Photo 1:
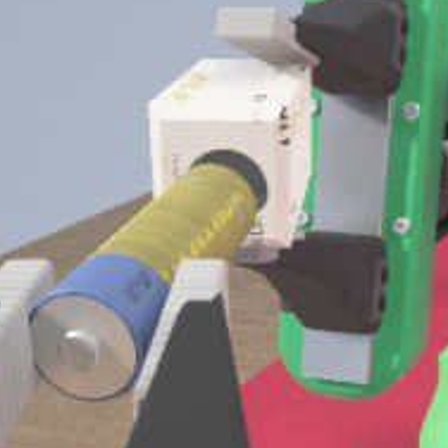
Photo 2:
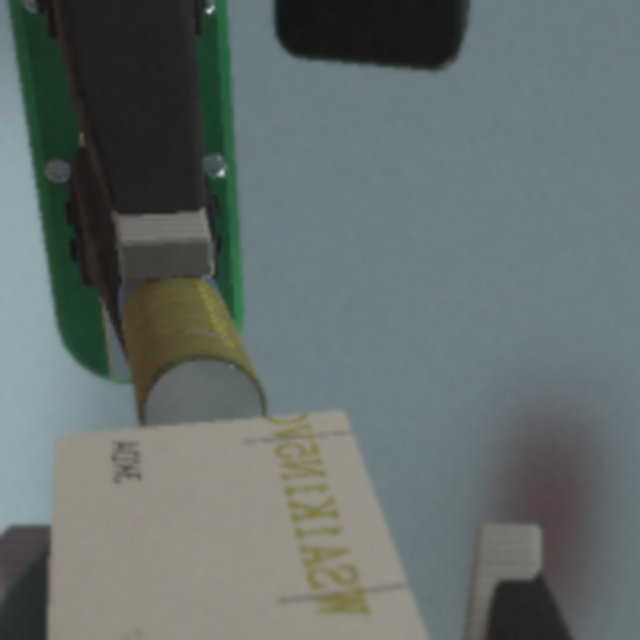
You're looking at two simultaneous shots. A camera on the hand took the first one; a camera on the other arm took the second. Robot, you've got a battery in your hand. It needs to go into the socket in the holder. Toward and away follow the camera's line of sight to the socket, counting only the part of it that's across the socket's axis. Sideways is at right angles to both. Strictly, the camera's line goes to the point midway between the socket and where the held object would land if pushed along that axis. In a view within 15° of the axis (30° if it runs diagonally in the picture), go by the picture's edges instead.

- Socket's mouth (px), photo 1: [225, 190]
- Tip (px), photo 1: [214, 205]
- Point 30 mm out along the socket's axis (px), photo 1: [194, 246]
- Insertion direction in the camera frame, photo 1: [0.08, -0.33, 0.94]
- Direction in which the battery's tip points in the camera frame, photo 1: [0.21, -0.36, 0.91]
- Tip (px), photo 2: [204, 414]
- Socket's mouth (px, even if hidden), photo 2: [191, 512]
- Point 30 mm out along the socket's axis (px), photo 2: [173, 381]
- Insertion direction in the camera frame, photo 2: [0.29, 0.51, -0.81]
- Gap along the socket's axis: 0.0185 m
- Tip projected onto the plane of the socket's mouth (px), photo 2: [219, 498]
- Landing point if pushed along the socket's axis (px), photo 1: [232, 175]
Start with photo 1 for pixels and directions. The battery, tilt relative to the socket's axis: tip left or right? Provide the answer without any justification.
Right
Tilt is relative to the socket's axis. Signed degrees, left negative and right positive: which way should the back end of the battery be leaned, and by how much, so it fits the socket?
+6°
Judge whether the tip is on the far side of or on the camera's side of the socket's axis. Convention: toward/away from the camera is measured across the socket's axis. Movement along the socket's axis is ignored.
Camera's side
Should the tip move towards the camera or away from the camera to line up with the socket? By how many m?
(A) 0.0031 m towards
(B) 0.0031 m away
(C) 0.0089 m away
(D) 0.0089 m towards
B
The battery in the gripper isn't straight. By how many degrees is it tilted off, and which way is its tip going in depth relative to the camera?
6°, tip toward the camera
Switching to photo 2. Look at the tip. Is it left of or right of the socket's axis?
Right
